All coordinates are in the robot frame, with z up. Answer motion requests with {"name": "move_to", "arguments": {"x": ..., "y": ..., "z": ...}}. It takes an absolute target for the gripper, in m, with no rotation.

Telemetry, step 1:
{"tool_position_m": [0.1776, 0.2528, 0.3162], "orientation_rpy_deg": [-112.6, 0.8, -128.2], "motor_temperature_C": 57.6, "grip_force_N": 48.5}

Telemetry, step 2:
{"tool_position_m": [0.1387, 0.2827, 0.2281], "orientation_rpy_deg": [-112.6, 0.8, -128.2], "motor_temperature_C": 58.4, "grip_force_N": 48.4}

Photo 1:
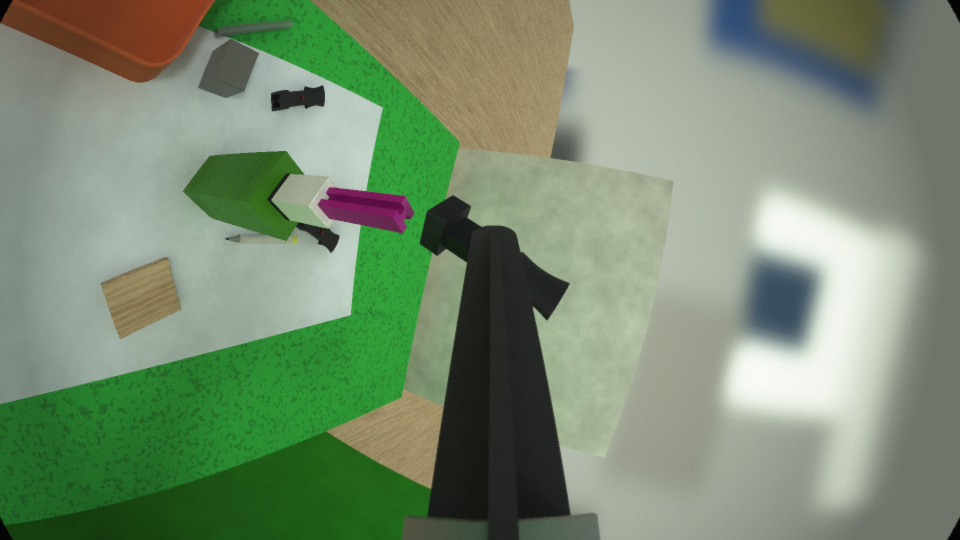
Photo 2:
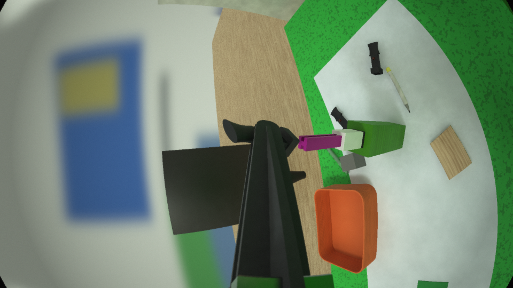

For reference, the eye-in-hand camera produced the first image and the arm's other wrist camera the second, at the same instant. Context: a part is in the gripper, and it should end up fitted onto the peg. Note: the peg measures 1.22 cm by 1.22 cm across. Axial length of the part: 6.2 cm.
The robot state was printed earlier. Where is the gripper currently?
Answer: [0.1387, 0.2827, 0.2281]

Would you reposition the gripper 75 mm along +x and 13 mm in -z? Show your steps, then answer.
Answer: Now at [0.1387, 0.2827, 0.2281]
Move by [0.0750, 0.0000, -0.0130]
x: 0.1387 + 0.0750 = 0.2137
y: 0.2827 + 0.0000 = 0.2827
z: 0.2281 - 0.0130 = 0.2151
Answer: {"name": "move_to", "arguments": {"x": 0.2137, "y": 0.2827, "z": 0.2151}}
